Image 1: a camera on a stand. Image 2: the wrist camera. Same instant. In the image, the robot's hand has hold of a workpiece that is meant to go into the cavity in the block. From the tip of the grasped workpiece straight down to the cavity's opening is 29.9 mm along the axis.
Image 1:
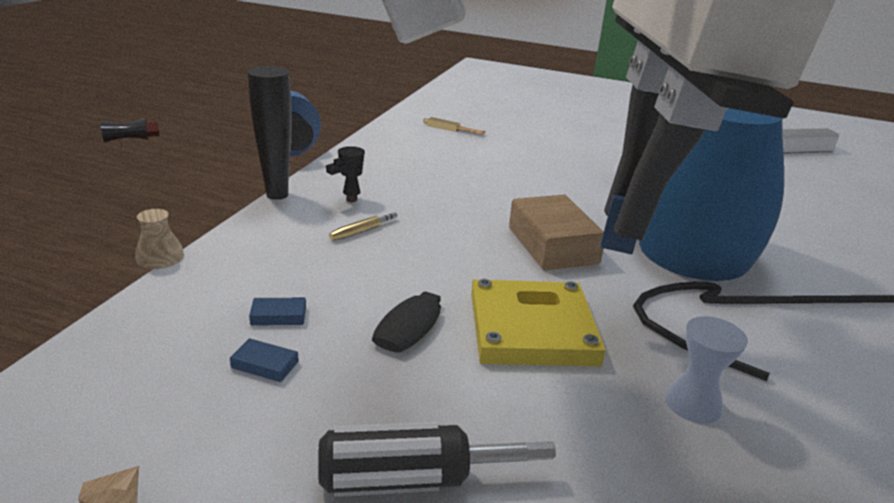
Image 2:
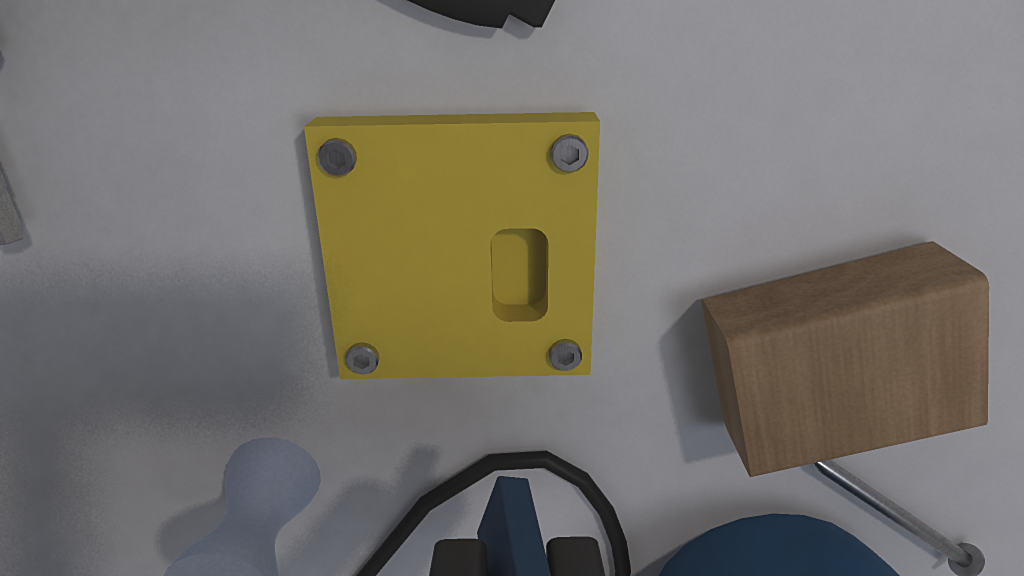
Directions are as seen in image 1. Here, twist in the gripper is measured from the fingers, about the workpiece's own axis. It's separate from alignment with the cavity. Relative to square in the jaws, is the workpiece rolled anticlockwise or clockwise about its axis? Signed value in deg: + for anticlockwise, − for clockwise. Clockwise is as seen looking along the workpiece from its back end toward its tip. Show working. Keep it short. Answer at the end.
Across its tip, its midline runs from (601, 246) to (631, 253)
Square in the fingers, that would run from (601, 247) to (630, 251)
So it's rolled about 17° clockwise
So: -17

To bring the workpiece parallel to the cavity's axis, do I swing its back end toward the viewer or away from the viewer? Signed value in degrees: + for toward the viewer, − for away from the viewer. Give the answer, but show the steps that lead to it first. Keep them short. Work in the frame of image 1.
If it were straight, the workpiece would be seen about 62° from end-on
It's seen about 72° from end-on
Its back end leans 72 - 62 = 10° away from the viewer, so its tip points toward the viewer
So: 10

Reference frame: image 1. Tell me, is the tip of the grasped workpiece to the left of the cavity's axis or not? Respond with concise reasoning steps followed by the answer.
Tip at (616, 249), cavity at (538, 297)
Gap along the axis ≈ 29.9 mm
Pushed straight in, it lands at (604, 304)
Its miss has a component of 66.2 px to the right
Scale that way ≈ 2.16 px/mm
Offset = 66.2 / 2.16 = 30.6 mm
So: no

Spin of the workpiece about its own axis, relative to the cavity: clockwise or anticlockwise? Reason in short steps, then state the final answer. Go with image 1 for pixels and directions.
Across its tip, its midline runs from (601, 246) to (631, 253)
Matched to the cavity, that would run from (601, 247) to (630, 251)
So it's rolled about 17° clockwise
So: clockwise

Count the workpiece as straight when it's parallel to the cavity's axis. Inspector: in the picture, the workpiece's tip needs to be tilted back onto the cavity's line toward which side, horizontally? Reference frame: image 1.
Right

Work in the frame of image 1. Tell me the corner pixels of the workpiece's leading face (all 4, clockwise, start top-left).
(601, 244), (631, 251), (631, 254), (601, 248)

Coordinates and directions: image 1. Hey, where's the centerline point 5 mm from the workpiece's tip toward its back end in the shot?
(618, 239)

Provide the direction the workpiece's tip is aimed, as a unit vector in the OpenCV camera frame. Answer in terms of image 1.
[-0.16, 0.92, 0.36]

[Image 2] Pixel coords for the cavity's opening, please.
(519, 276)

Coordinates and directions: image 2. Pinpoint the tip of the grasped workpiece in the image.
(501, 504)

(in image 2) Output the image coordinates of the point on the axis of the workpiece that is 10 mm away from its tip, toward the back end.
(510, 551)

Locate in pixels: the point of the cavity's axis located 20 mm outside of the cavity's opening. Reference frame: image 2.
(521, 323)

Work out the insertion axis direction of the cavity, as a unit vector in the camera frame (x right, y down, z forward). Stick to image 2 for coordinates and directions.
[-0.01, -0.42, 0.91]

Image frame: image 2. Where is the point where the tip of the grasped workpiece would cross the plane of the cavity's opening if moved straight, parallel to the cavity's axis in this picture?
(502, 406)

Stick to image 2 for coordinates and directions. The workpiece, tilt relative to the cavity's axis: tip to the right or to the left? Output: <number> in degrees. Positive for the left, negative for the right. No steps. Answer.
8

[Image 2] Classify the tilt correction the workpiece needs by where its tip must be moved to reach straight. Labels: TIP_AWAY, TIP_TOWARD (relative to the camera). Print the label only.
TIP_AWAY
